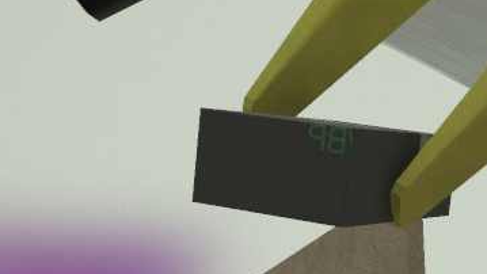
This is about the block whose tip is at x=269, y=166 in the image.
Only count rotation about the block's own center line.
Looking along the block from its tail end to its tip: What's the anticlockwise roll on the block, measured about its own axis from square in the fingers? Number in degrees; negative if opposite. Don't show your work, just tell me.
-19
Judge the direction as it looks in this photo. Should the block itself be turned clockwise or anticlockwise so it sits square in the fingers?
Clockwise
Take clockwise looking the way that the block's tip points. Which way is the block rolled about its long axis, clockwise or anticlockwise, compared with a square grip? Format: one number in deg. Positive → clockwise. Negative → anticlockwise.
19
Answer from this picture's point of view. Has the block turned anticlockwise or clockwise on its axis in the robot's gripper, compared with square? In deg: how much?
Anticlockwise, 19°
